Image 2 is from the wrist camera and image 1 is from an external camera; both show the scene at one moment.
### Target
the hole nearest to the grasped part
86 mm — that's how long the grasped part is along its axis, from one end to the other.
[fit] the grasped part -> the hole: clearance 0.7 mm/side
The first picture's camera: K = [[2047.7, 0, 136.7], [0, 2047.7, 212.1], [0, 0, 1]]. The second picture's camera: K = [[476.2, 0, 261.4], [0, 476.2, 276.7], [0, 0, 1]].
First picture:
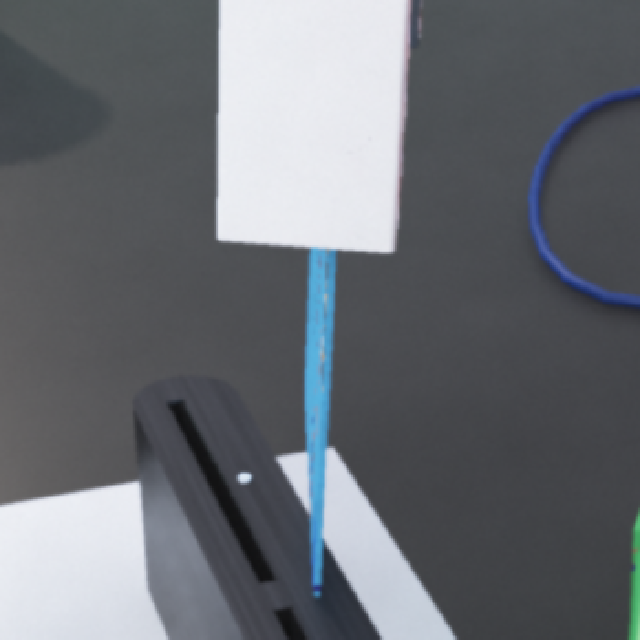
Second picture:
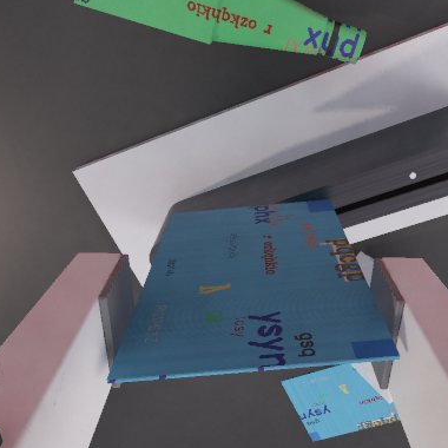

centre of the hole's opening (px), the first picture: (217, 484)
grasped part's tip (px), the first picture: (311, 486)
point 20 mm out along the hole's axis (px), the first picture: (211, 368)
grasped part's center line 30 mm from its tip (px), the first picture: (319, 313)
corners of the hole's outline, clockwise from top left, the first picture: (167, 402), (181, 400), (276, 579), (260, 582)
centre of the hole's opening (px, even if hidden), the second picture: (242, 242)
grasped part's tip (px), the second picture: (250, 207)
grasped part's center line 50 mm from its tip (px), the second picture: (251, 276)
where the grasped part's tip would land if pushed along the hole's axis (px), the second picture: (250, 205)
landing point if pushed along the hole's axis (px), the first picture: (312, 496)
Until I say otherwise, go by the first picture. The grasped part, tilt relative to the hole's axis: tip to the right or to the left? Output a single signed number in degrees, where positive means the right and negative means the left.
-3.8
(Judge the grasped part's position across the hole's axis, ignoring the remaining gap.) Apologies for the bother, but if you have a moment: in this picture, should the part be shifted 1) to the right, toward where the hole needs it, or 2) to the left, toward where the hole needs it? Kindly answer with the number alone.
2
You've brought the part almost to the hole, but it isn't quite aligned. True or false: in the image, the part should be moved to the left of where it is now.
True
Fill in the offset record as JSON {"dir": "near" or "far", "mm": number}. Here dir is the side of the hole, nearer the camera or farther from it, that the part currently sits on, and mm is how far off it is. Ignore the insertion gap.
{"dir": "near", "mm": 4.6}
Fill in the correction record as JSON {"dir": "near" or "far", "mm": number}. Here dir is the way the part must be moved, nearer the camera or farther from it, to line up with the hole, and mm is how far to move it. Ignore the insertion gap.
{"dir": "far", "mm": 4.6}
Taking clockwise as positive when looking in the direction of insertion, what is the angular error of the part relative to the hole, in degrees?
15.9°
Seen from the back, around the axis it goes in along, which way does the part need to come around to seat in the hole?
Counterclockwise
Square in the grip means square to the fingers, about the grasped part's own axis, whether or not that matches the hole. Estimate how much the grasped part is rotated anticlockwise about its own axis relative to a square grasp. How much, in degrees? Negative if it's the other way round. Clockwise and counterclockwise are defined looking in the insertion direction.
6.5
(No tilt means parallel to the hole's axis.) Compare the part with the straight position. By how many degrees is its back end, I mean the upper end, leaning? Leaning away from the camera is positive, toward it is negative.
-3.4°
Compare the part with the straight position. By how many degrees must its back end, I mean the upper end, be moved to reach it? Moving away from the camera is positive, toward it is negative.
+3.4°
